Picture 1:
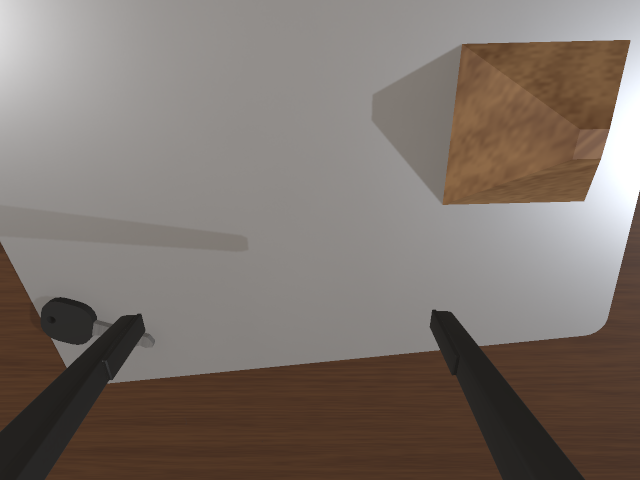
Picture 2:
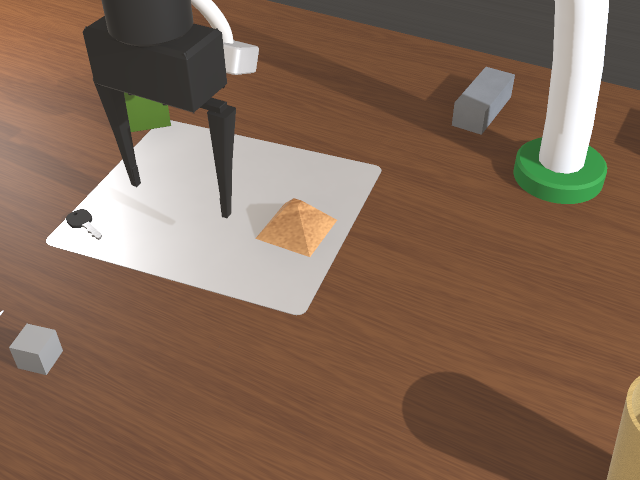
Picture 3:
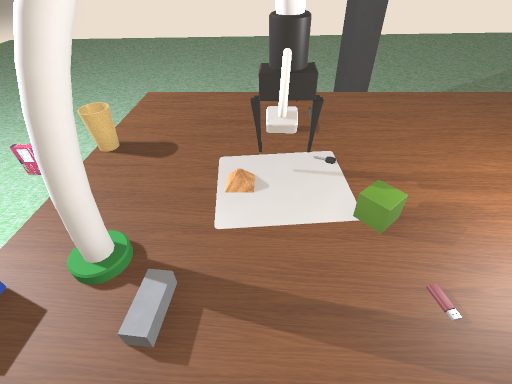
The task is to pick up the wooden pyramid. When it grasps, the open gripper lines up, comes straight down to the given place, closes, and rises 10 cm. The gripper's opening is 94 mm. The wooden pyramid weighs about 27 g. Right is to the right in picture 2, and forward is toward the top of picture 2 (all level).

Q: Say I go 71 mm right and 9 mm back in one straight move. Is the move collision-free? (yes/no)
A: yes
